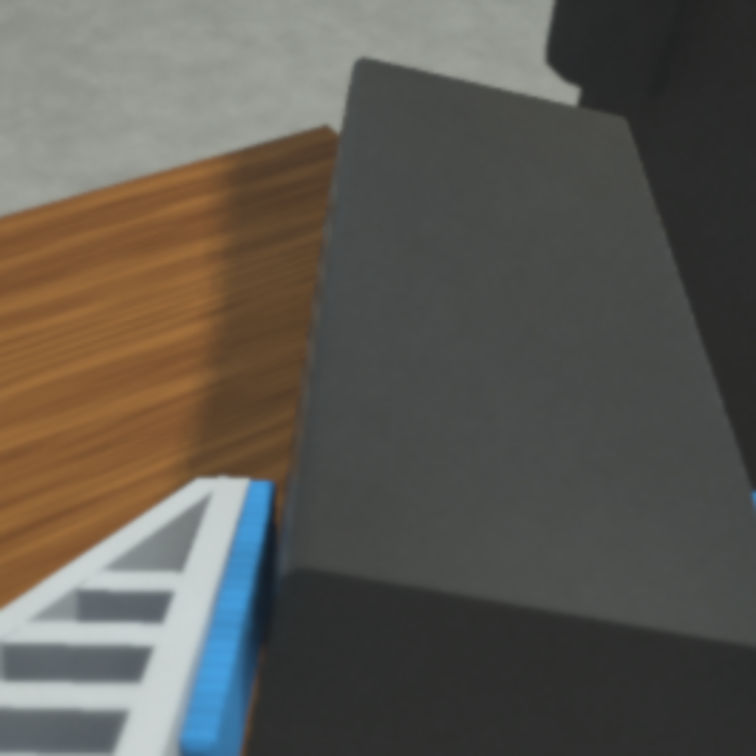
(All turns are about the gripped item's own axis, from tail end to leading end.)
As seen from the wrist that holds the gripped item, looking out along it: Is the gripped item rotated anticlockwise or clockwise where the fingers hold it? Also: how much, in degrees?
Clockwise, 11 degrees
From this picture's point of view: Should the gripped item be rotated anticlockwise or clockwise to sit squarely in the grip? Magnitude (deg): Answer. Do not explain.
Anticlockwise, 11 degrees
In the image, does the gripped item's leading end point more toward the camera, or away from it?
Away
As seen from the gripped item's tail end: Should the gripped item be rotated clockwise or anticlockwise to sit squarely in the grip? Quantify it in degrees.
Anticlockwise, 11 degrees
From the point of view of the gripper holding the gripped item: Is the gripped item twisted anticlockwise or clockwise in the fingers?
Clockwise
